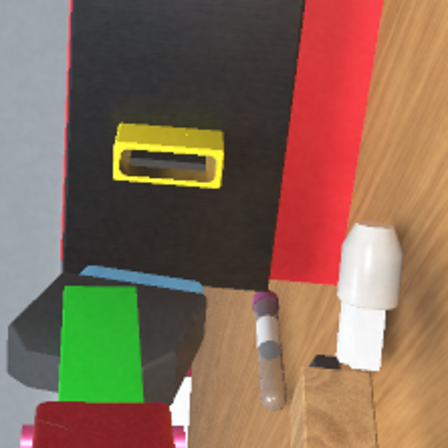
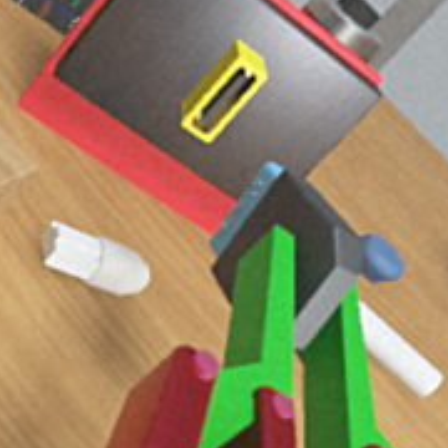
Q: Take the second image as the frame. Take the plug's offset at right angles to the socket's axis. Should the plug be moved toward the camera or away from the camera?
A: away from the camera

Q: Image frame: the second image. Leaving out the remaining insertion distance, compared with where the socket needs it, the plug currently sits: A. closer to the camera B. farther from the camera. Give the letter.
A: A

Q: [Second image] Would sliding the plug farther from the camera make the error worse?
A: No

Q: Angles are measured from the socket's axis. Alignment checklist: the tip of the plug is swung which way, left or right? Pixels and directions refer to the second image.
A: left

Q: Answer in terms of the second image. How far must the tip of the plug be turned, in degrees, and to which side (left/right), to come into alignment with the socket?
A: 15 degrees, right

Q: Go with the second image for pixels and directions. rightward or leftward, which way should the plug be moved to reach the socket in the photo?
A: leftward
